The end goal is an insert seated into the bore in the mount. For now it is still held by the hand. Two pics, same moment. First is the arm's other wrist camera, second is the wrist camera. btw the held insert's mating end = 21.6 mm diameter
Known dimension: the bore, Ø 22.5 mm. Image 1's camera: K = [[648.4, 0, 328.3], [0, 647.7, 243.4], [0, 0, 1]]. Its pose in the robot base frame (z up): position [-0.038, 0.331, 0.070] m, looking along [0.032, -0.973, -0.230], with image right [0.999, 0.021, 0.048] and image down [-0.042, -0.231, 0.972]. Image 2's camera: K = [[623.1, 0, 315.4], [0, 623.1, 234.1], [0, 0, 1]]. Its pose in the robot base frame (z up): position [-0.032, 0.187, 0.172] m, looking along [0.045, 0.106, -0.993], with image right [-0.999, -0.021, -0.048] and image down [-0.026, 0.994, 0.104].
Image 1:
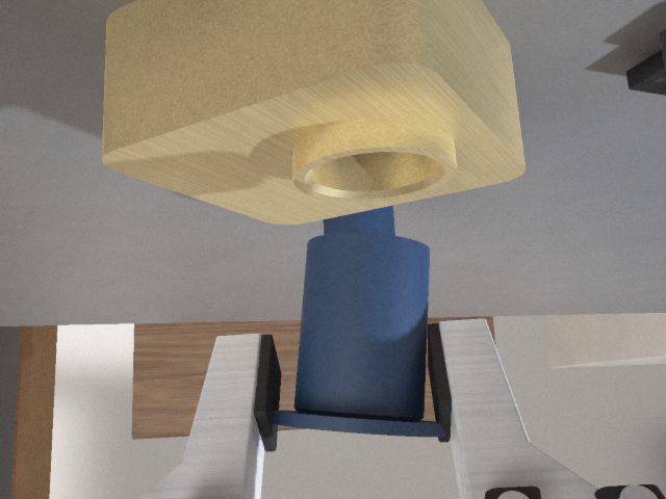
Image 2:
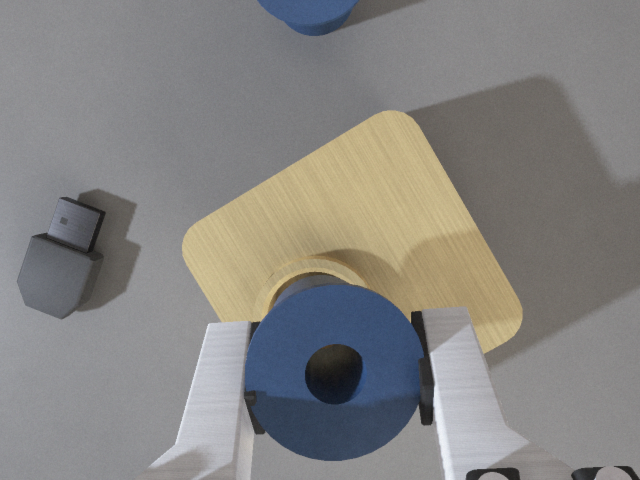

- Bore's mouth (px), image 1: (374,177)
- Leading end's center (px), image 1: (368,248)
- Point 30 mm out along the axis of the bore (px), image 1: (386,348)
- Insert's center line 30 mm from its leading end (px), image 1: (357,424)
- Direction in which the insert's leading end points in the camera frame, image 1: [0.07, -0.97, 0.23]
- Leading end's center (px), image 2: (320,325)
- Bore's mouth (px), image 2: (315,321)
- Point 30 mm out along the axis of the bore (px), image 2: (307,361)
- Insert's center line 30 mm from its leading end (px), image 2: (335,372)
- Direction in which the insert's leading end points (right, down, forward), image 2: [-0.07, -0.11, 0.99]
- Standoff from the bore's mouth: 12.3 mm
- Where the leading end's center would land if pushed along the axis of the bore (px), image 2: (322,312)
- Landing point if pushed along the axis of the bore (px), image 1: (364,181)
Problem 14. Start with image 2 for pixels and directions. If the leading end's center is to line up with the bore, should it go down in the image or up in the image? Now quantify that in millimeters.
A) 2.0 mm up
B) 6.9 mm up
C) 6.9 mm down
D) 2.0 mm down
D
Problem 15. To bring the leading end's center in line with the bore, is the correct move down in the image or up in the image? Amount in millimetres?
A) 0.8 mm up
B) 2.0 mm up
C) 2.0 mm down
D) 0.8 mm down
C
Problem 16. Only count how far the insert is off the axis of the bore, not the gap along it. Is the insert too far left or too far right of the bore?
right
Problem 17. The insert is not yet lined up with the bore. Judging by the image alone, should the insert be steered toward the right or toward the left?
Toward the left
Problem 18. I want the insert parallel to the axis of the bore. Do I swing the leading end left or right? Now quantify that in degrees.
Right, 7°
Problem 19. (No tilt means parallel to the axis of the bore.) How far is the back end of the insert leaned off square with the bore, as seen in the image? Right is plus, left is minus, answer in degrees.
7°
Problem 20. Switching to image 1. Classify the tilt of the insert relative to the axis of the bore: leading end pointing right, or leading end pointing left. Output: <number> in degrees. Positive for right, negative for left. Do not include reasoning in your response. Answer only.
+7
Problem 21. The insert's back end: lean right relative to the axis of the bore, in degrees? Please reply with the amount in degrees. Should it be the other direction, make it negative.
-7
